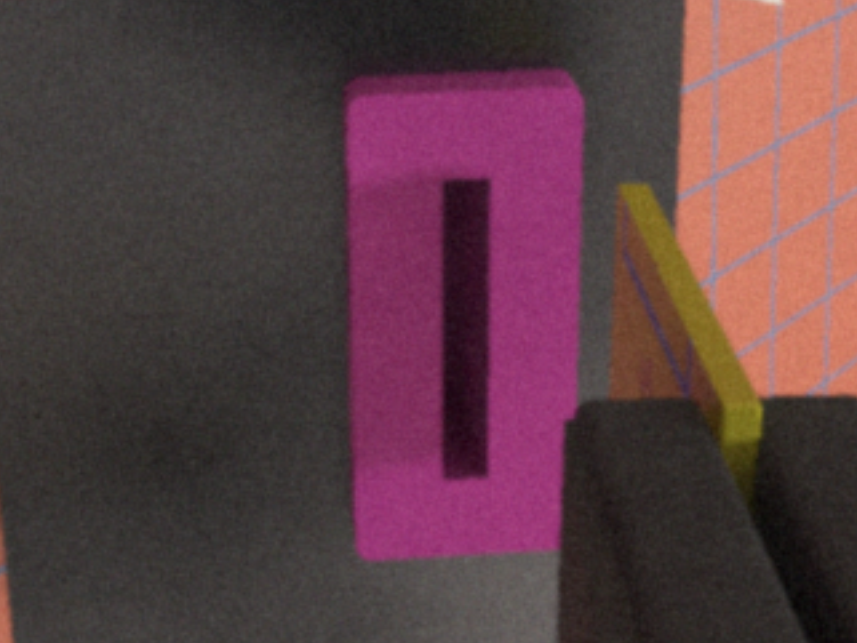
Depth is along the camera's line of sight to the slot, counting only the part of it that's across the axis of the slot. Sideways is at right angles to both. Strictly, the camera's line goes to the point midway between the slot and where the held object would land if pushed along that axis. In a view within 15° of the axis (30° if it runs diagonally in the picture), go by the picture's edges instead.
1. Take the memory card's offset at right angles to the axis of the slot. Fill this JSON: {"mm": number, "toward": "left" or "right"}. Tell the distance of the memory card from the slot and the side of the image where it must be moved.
{"mm": 11.0, "toward": "left"}
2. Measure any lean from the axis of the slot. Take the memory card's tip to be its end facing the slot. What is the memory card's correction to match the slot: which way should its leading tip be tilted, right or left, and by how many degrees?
Left, 2.8 degrees
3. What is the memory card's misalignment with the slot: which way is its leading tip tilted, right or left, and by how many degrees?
Right, 2.8 degrees
